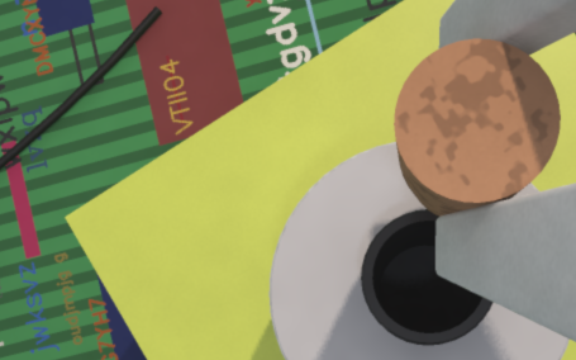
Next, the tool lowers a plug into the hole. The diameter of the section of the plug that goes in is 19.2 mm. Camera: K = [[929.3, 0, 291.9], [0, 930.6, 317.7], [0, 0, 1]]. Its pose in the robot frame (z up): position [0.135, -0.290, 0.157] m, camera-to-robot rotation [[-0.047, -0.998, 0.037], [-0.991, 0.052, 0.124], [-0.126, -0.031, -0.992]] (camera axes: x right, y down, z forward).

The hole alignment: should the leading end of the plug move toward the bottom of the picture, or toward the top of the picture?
Down
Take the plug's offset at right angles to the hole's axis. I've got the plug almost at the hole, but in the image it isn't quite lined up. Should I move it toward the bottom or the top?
bottom
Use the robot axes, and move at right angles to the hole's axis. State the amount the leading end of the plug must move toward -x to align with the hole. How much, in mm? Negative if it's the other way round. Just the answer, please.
16.5
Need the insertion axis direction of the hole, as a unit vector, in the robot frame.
[0.00, 0.00, -1.00]
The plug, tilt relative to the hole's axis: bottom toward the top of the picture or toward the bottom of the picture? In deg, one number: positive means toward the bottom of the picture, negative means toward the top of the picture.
-1
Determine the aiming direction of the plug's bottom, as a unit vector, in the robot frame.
[0.02, 0.01, -1.00]
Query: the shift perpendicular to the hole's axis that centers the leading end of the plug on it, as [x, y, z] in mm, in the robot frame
[-16.5, 5.2, 0.0]
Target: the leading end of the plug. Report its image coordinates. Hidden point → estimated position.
[456, 173]
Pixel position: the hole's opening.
[429, 276]
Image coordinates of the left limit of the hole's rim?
[372, 277]
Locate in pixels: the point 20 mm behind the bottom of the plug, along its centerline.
[464, 151]
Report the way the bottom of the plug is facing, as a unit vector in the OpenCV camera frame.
[0.11, 0.01, 0.99]
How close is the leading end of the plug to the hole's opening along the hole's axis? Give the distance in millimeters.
Can't tell exactly from nearly end-on: probably 3 to 20 mm. A side view would settle it.
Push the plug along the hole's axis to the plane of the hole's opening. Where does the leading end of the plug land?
[454, 180]
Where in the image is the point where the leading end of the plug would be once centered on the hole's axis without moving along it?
[429, 274]
